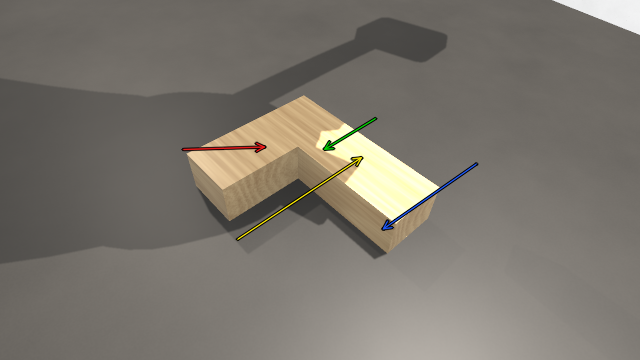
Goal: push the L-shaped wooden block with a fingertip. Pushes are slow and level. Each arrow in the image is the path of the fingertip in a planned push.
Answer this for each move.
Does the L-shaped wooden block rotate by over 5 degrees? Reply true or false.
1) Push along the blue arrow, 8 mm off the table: true
